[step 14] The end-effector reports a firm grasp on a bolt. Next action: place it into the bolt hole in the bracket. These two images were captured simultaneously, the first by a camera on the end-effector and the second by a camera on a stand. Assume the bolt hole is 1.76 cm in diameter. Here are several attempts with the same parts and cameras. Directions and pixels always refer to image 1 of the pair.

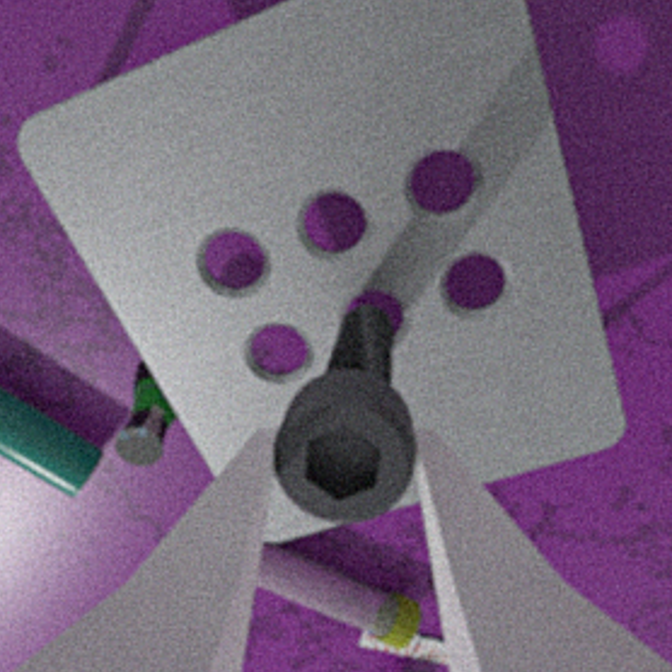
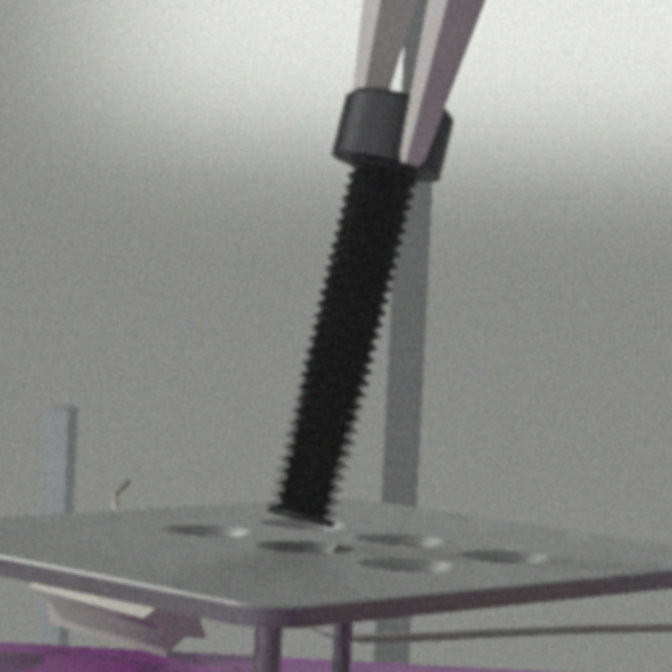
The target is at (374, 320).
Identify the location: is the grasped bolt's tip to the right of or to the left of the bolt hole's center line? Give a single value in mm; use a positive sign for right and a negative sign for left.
-2.3

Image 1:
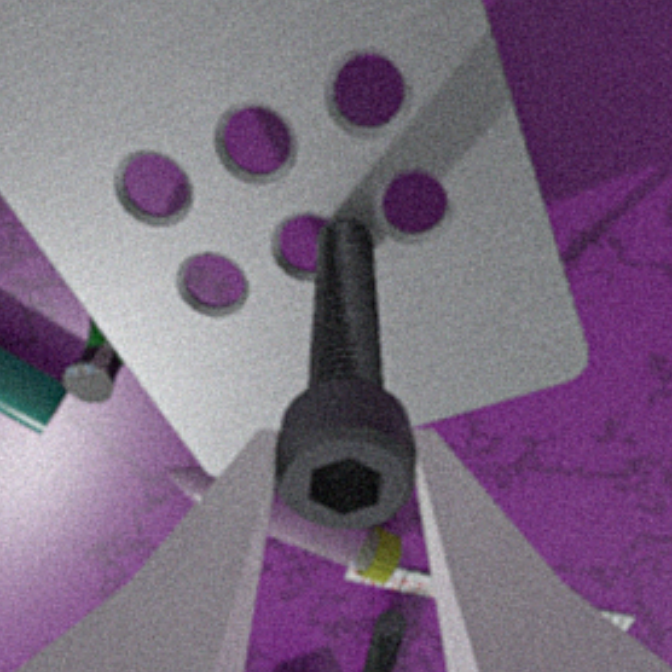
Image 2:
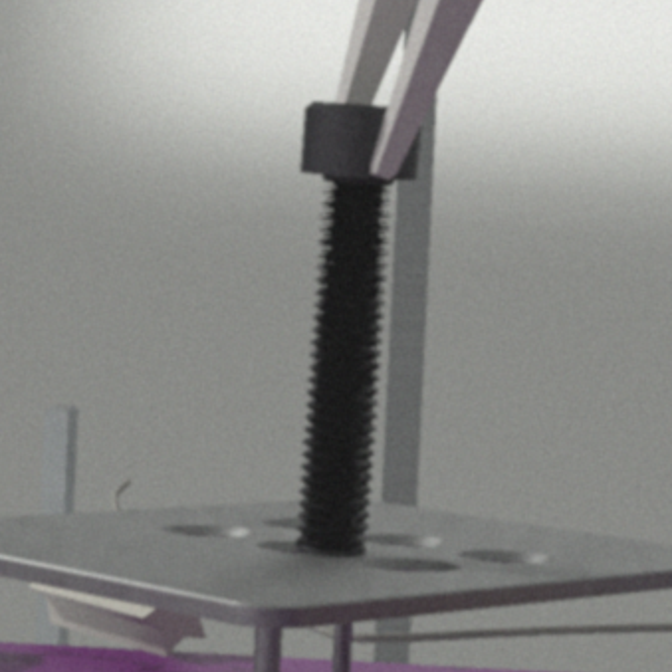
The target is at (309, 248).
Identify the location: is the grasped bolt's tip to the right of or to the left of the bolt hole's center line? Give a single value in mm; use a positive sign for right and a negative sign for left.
9.5

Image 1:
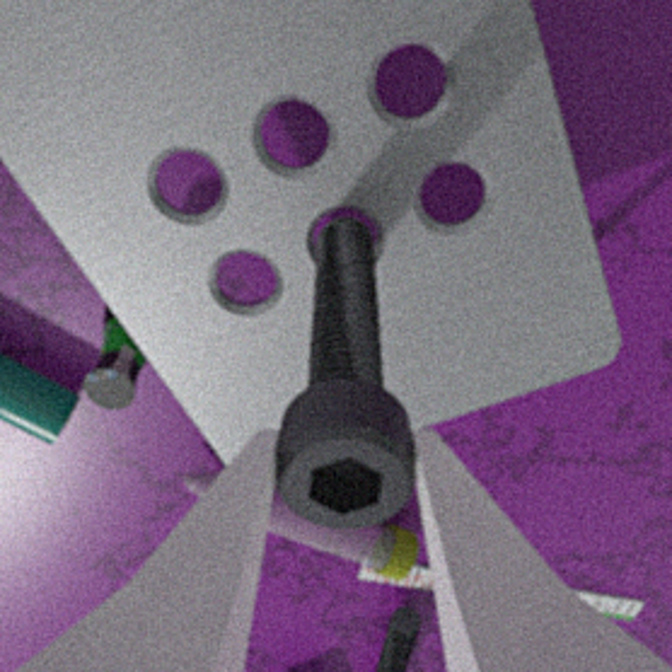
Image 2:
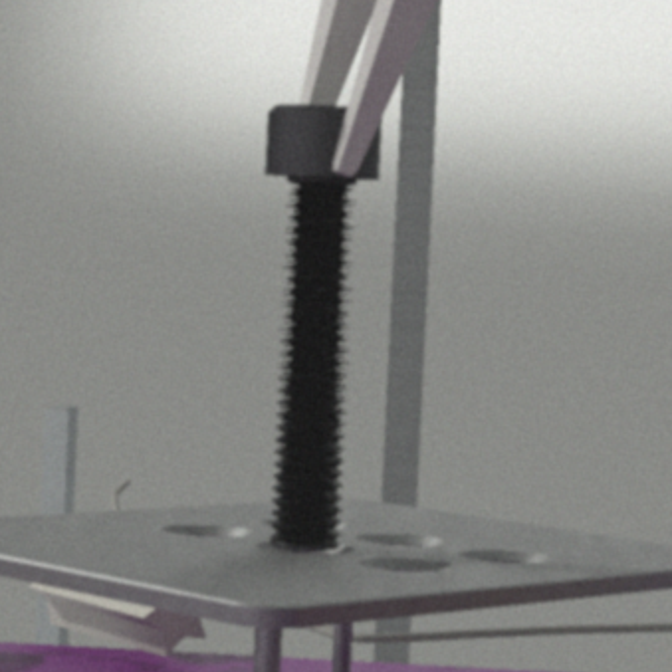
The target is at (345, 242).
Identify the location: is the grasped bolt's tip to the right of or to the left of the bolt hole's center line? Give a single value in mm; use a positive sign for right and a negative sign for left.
0.0

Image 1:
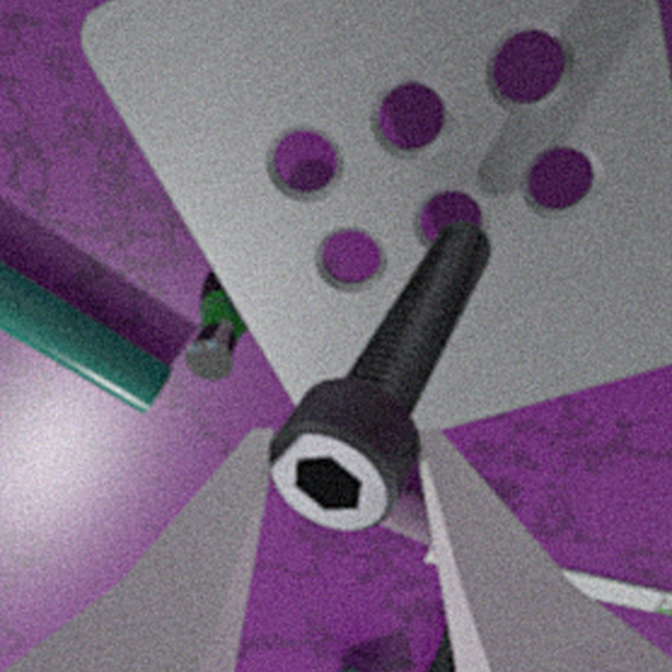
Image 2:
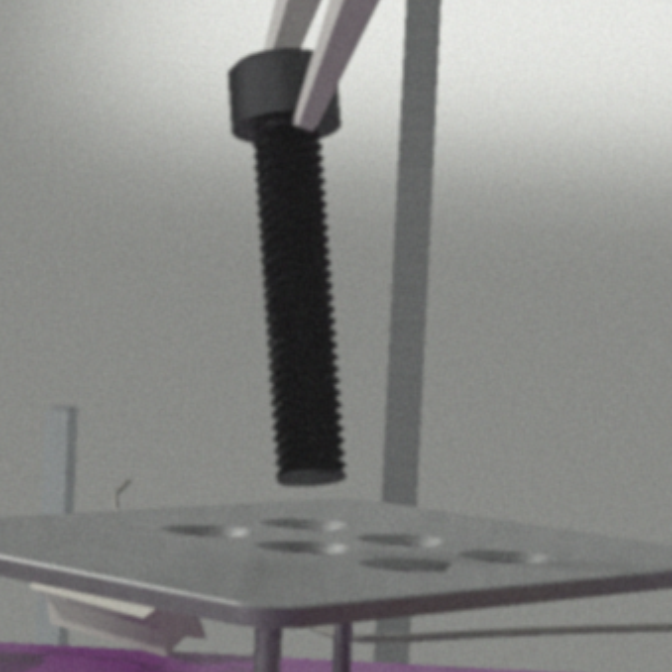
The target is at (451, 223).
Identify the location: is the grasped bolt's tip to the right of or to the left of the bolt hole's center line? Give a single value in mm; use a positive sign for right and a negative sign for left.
2.6

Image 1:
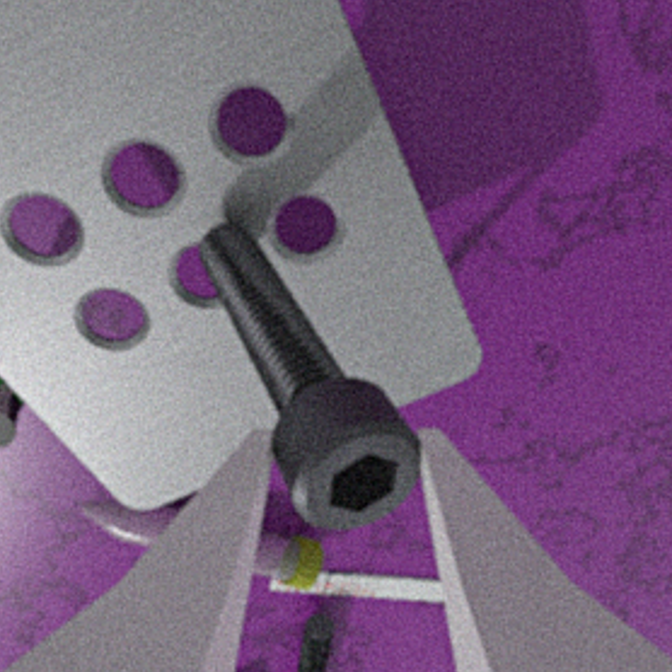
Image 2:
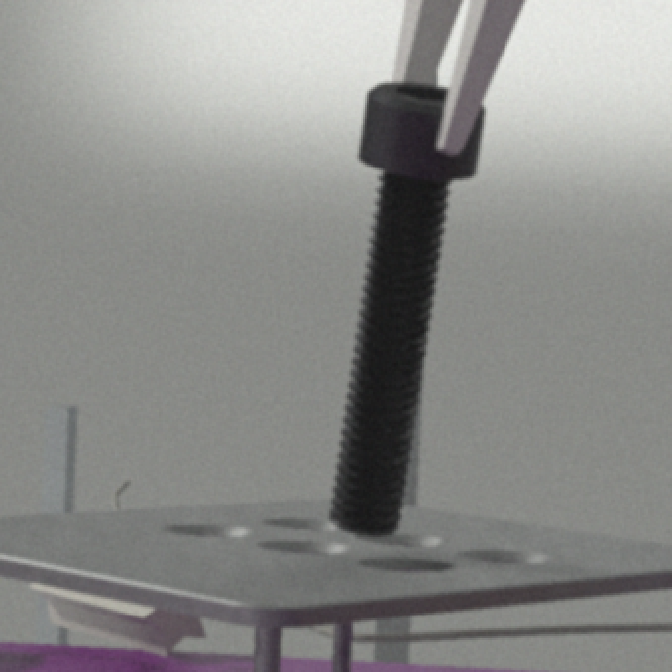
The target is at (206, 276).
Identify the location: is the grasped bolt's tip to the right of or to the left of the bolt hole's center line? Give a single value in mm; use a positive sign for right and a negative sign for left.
5.0
